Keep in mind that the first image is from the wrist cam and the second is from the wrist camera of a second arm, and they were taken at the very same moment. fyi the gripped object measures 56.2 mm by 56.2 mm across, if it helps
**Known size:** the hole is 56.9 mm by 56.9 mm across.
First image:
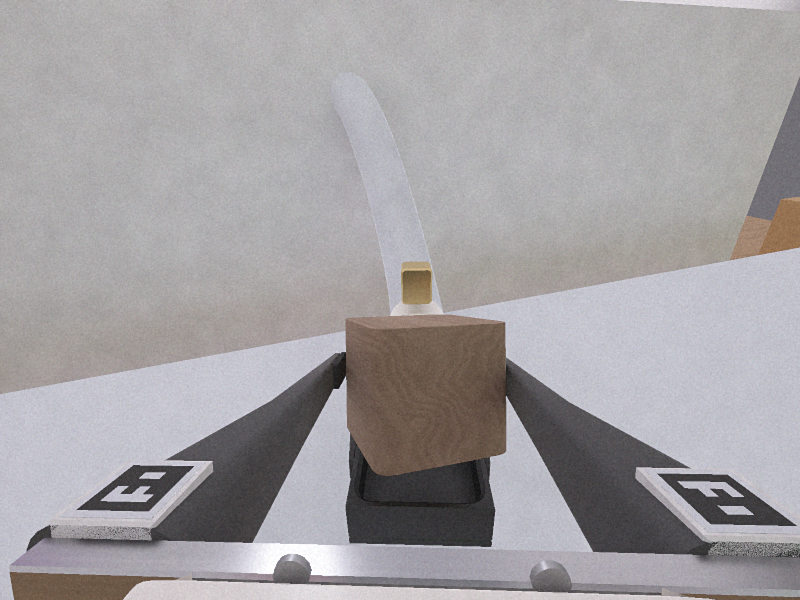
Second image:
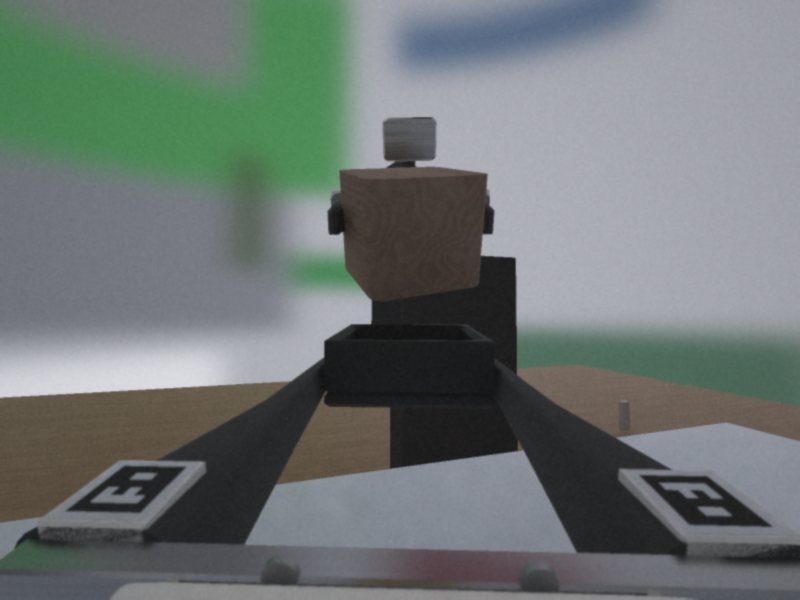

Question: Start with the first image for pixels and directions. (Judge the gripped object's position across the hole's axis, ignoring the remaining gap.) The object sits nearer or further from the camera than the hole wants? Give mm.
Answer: Nearer, 19 mm.
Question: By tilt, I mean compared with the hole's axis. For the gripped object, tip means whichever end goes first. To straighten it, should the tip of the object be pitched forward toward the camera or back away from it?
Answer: The tip should be pitched back away from the camera.
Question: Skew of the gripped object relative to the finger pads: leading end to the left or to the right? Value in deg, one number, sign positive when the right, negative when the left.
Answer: 0
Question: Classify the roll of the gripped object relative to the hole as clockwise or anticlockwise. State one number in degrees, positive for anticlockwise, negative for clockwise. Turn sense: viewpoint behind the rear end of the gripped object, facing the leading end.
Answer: 23
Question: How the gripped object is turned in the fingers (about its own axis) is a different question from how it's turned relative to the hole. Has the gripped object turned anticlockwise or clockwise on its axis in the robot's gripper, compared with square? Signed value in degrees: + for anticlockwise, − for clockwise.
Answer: 23
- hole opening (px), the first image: (418, 449)
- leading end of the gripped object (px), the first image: (420, 436)
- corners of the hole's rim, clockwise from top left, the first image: (370, 411), (466, 412), (483, 500), (356, 497)
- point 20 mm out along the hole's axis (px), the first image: (418, 419)
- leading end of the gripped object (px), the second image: (407, 275)
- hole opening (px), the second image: (408, 331)
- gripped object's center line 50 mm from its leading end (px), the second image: (408, 175)
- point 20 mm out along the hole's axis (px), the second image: (408, 288)
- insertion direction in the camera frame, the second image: [0.00, 1.00, 0.01]
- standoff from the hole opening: 27 mm
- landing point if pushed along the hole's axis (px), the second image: (407, 326)
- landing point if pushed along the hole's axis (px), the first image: (420, 481)
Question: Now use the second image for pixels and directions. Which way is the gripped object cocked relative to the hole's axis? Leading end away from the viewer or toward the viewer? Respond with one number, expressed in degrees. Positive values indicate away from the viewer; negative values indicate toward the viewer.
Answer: 22
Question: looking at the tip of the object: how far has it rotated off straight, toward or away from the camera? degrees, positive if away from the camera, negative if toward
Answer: +22°
